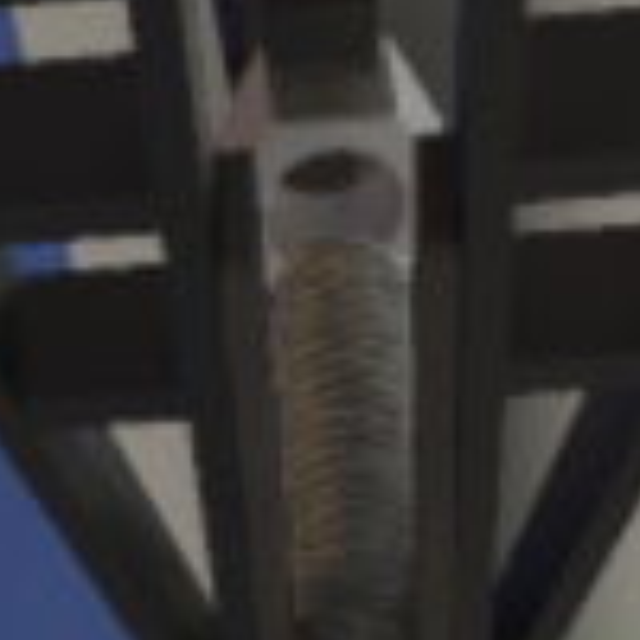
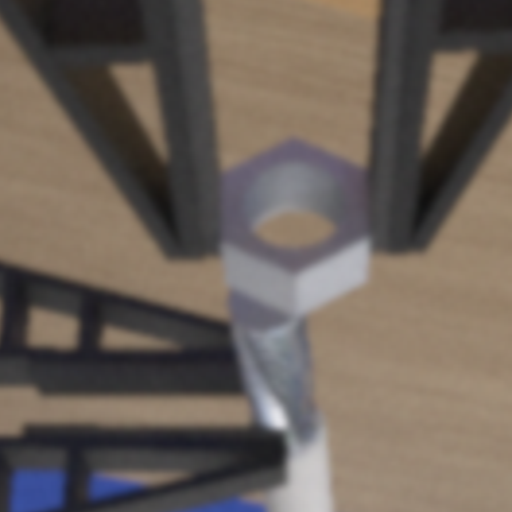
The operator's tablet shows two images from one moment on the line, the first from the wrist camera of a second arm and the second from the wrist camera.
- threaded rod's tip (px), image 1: (339, 283)
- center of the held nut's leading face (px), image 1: (335, 212)
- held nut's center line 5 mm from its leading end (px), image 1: (327, 154)
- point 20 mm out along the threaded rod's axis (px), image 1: (329, 29)
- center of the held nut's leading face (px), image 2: (295, 250)
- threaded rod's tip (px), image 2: (265, 300)
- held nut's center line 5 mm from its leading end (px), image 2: (294, 217)
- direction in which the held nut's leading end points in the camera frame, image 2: [0.05, 0.36, 0.93]
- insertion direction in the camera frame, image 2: [0.10, 0.30, 0.95]
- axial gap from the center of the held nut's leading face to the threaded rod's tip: 9.0 mm
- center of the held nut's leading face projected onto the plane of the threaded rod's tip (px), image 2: (300, 298)
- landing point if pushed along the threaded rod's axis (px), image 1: (340, 328)
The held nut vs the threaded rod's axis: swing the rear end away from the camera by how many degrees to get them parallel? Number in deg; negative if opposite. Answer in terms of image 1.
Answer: -3
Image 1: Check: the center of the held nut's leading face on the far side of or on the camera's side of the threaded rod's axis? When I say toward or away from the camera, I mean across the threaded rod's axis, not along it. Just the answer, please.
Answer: far side
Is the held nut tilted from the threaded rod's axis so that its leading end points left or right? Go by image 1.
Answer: right
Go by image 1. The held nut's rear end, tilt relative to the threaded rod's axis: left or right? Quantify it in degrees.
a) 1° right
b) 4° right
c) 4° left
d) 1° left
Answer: c
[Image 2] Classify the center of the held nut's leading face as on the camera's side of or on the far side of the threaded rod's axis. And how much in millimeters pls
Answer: camera's side, 0.4 mm
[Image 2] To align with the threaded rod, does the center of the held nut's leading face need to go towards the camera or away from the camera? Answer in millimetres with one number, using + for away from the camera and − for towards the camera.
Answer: 0.4
